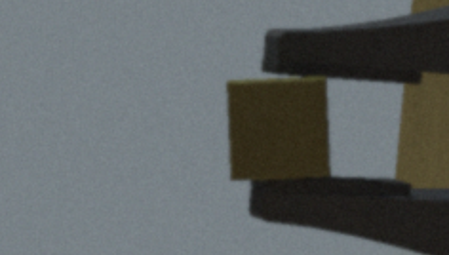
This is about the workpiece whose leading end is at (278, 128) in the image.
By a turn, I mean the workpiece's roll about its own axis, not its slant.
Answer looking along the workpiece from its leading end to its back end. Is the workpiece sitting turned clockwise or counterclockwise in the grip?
Counterclockwise

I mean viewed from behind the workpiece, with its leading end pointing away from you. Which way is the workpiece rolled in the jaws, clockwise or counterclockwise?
Clockwise
